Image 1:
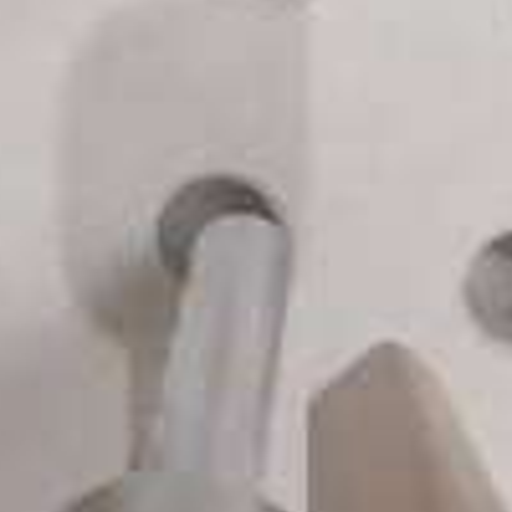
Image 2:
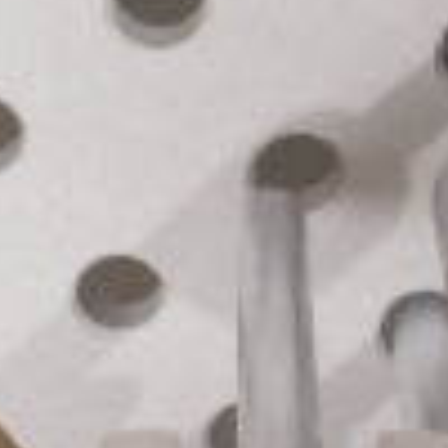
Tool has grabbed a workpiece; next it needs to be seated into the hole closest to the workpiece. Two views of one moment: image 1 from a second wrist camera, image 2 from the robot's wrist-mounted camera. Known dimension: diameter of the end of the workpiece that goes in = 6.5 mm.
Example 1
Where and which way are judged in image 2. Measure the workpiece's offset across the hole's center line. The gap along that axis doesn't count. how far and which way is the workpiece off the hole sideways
2.7 mm left
